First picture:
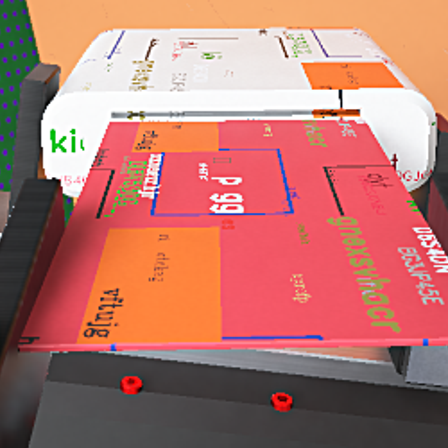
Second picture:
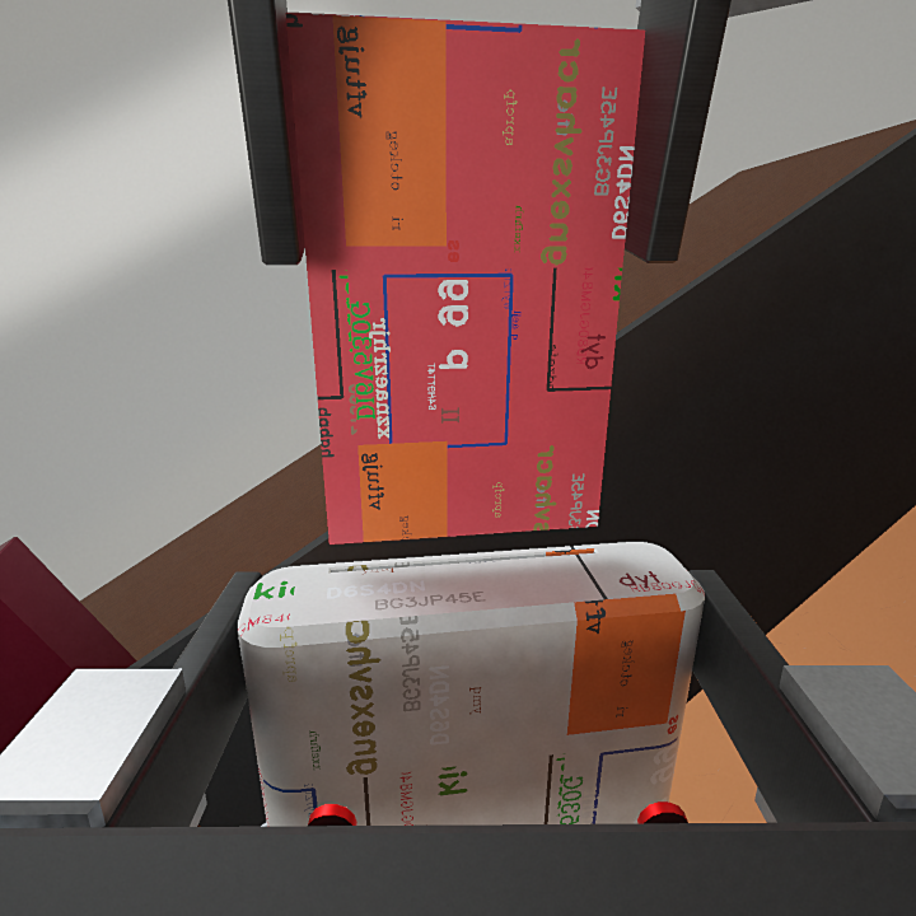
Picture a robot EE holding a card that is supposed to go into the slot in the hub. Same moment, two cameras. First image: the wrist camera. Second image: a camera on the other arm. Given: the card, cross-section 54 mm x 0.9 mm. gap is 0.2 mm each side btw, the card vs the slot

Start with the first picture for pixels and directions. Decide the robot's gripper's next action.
It's lined up and straight, so guide it straight in.
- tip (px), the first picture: x=237, y=122
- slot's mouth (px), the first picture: x=236, y=114
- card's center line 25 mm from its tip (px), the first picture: x=241, y=162
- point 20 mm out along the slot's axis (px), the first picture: x=239, y=143
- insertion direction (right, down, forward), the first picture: [-0.02, -0.17, 0.98]
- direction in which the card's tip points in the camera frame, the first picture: [-0.02, -0.17, 0.98]
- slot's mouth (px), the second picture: x=466, y=560
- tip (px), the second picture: x=467, y=534
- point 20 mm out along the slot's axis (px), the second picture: x=467, y=468
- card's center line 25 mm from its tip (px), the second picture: x=468, y=414
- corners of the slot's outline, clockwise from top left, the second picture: x=336, y=567, x=589, y=549, x=591, y=552, x=335, y=571
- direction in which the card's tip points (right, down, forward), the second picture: [0.00, 0.93, 0.36]
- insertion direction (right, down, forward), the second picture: [0.00, 0.93, 0.36]
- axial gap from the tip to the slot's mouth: 6 mm
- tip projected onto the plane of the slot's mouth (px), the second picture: x=466, y=560
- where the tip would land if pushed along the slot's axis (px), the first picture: x=236, y=114

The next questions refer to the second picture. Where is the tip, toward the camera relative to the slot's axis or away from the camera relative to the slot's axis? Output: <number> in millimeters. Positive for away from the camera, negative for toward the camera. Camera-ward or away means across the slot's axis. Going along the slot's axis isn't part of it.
0
